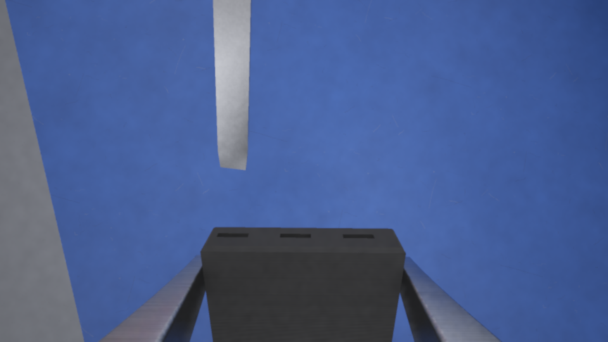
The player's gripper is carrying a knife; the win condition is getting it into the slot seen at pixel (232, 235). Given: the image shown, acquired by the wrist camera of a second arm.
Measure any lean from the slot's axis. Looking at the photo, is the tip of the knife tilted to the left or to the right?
To the left.
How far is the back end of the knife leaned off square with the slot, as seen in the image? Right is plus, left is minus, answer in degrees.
4°
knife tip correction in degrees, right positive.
4
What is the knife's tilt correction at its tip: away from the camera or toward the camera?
The tip needs 9° toward the camera.
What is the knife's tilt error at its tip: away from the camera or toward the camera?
The tip is off by 9° away from the camera.
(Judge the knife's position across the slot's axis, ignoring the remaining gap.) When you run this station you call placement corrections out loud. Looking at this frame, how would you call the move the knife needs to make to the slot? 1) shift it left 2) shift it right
1
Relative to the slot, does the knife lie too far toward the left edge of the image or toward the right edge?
It lies too far toward the right edge.
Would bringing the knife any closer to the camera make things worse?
No
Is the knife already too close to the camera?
No
